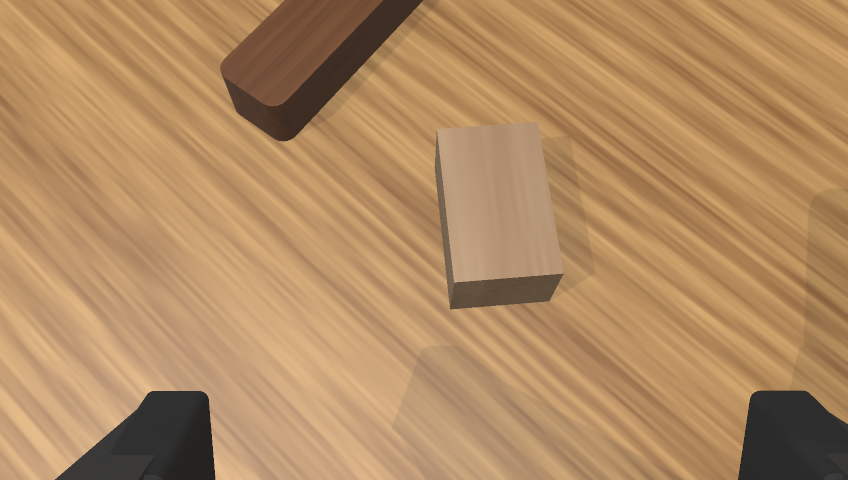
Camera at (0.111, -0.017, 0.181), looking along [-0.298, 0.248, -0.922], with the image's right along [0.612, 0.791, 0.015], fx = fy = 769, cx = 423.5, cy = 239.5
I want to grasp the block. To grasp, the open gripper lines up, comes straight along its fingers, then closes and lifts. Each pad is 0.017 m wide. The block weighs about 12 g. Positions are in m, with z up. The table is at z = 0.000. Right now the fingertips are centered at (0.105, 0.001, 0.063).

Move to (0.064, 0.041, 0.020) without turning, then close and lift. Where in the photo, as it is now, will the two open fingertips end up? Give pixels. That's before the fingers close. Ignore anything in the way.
(313, 221) and (656, 222)

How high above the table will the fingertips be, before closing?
0.020 m

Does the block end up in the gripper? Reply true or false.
true

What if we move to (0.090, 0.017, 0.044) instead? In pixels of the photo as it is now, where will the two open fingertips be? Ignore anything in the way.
(268, 339) and (700, 339)
